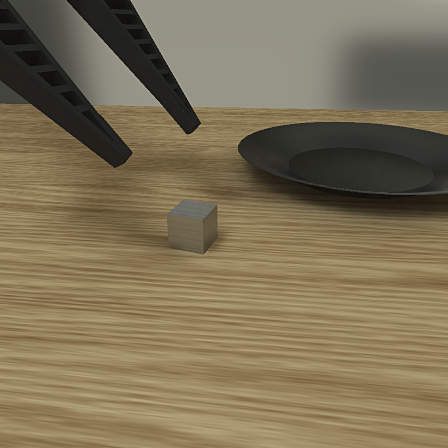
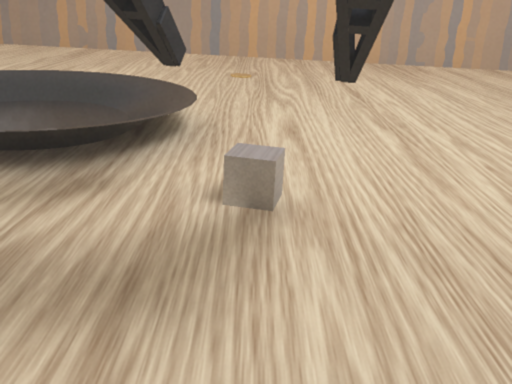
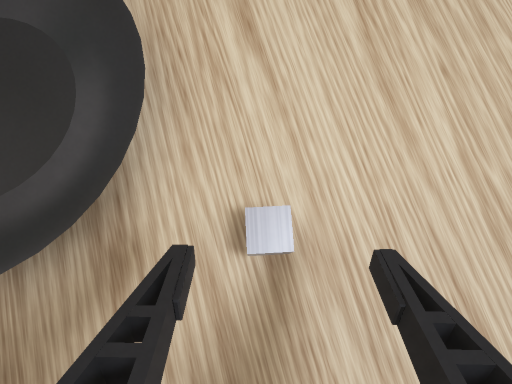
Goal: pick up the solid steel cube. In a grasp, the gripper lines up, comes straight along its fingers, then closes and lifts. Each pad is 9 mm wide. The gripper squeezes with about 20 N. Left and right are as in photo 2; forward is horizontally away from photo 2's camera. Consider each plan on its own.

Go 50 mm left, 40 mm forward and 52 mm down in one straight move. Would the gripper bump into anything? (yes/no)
yes

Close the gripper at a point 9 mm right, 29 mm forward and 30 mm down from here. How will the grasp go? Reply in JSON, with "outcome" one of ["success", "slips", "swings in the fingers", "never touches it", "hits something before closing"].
{"outcome": "never touches it"}

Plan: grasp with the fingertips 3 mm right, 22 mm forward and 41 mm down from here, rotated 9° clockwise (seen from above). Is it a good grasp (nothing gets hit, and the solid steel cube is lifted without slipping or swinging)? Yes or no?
Yes

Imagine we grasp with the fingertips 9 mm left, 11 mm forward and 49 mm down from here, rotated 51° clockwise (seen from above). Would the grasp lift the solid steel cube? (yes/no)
no

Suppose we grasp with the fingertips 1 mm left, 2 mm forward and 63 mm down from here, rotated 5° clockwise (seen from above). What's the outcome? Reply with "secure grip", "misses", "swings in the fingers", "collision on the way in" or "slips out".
collision on the way in

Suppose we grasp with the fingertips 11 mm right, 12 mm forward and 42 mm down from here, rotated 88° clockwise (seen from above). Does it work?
Yes

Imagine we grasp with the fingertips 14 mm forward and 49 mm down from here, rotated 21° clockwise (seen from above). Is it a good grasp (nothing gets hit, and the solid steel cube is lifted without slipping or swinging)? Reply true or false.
true

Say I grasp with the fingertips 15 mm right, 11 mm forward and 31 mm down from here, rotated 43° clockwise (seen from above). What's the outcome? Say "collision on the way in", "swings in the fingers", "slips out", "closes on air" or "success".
closes on air
